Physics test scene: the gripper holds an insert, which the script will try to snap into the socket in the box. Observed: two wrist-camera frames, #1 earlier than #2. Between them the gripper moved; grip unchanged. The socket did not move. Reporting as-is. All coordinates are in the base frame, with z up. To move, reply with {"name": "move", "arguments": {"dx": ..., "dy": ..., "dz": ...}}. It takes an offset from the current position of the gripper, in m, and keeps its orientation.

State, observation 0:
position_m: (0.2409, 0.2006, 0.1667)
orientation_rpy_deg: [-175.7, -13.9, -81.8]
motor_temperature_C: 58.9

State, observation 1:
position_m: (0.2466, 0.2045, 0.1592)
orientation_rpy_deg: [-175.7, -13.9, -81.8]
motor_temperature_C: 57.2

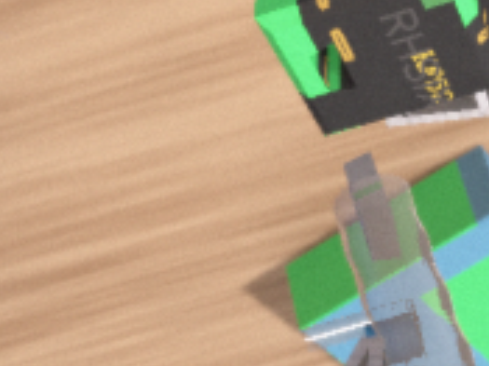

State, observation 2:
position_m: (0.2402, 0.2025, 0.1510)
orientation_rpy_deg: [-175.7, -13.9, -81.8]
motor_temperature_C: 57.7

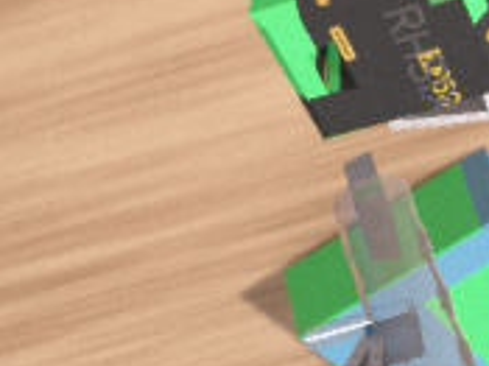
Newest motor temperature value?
57.7 C
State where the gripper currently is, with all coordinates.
(0.2402, 0.2025, 0.1510)
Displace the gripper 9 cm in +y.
{"name": "move", "arguments": {"dx": 0.0000, "dy": 0.0900, "dz": 0.0000}}
